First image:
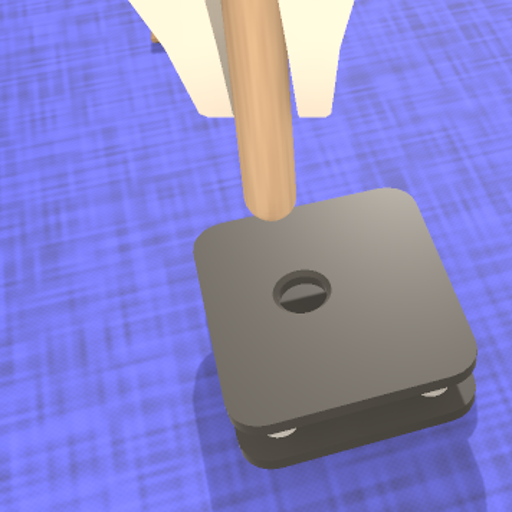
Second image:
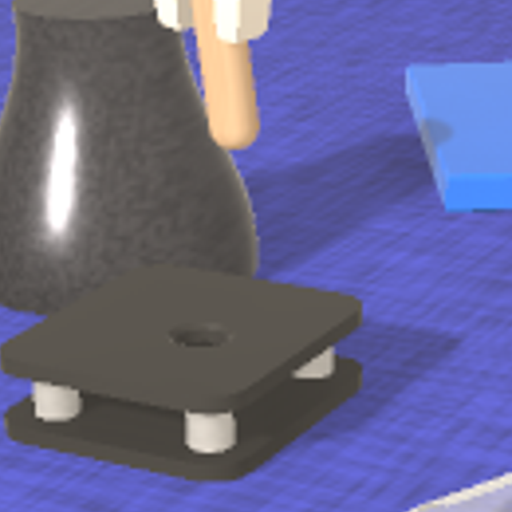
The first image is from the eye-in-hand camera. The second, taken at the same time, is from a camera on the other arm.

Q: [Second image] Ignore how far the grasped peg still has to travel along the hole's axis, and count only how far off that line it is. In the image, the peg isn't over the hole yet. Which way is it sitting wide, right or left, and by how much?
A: Right, 4.6 mm

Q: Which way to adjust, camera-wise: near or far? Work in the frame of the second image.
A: Near.

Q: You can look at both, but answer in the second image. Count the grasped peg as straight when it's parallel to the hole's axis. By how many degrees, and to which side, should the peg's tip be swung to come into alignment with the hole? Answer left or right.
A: 6 degrees, left
